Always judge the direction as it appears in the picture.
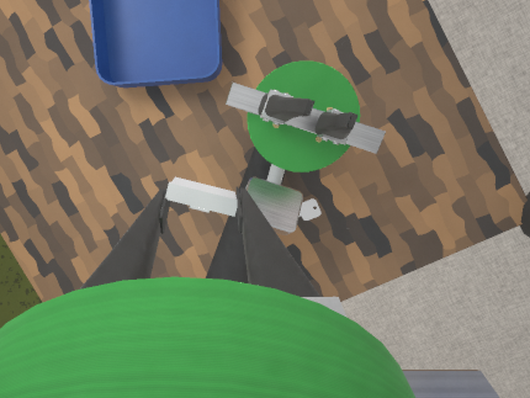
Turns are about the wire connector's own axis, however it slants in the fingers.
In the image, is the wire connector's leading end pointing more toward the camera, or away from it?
away
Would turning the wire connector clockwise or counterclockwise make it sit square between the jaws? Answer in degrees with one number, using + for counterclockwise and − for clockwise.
15
